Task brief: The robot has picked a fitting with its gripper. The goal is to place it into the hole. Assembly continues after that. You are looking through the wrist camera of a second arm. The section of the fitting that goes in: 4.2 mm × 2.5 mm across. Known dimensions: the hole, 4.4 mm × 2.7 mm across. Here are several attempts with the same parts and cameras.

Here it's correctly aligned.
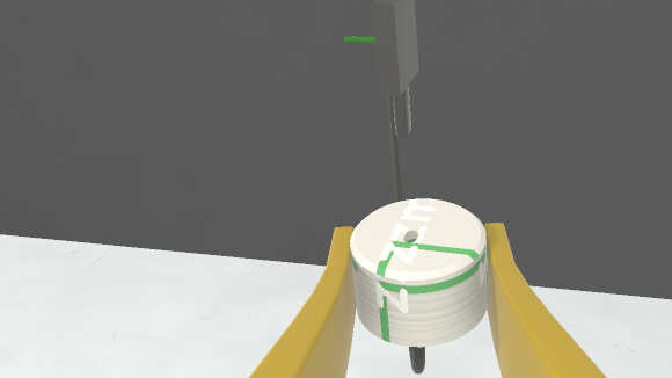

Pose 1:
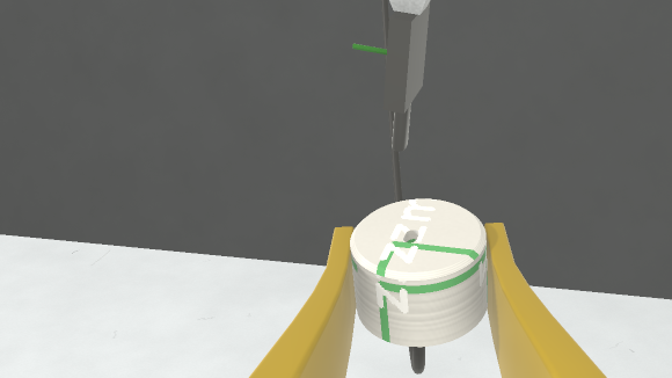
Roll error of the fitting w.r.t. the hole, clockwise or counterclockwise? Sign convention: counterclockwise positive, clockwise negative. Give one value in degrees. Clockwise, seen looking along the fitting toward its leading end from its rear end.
0
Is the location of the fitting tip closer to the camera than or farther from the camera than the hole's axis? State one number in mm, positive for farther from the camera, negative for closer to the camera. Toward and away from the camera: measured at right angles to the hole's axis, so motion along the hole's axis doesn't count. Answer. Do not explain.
-3.0
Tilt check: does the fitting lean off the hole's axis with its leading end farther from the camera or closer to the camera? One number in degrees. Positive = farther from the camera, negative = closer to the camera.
3
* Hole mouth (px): [411, 236]
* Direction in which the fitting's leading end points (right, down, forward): [-0.08, 0.93, 0.37]

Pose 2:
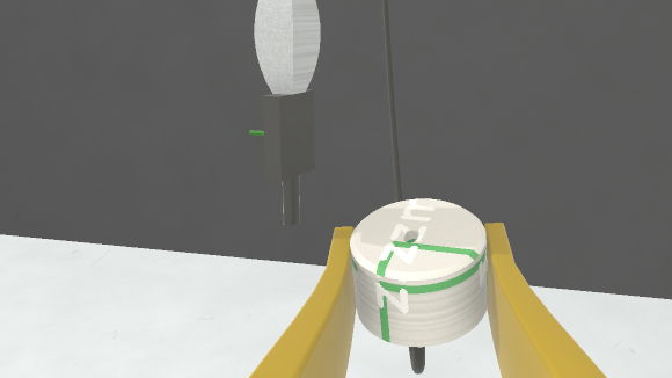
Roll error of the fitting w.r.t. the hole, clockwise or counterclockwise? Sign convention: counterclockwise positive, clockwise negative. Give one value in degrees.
-9
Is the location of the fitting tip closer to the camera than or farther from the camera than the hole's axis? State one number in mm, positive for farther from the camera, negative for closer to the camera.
9.3
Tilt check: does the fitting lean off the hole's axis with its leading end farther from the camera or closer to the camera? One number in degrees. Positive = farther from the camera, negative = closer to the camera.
-16
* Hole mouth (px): [411, 236]
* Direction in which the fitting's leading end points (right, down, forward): [0.01, 1.00, 0.05]

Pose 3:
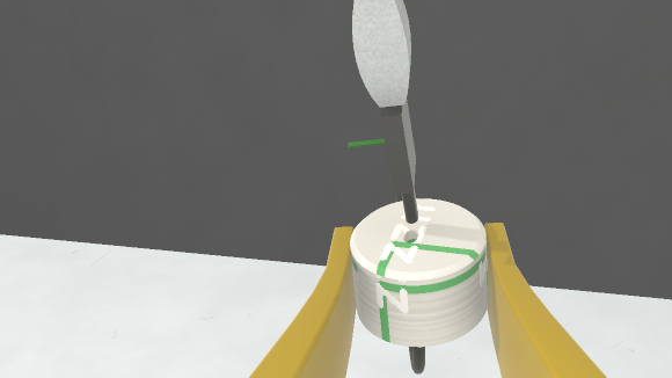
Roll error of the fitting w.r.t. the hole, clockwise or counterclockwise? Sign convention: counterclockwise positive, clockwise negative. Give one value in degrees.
13
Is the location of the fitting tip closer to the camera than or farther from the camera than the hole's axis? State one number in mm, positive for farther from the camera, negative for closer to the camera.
3.1
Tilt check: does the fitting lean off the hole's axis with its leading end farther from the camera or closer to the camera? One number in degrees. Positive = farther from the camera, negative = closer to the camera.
4
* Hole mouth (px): [411, 236]
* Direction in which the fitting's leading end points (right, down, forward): [0.13, 0.91, 0.40]

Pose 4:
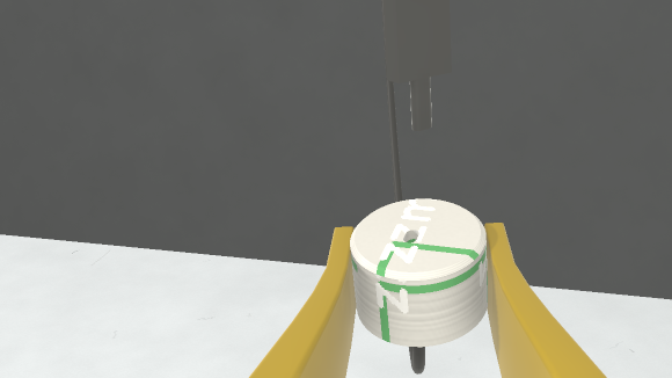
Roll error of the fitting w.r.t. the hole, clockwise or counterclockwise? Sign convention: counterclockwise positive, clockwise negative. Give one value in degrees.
-37
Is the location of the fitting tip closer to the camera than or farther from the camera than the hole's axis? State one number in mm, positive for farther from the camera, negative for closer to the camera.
0.6
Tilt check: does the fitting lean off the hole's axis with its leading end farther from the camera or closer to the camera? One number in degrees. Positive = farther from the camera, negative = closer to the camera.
-9
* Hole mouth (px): [411, 236]
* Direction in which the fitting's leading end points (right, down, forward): [0.04, 0.98, 0.18]
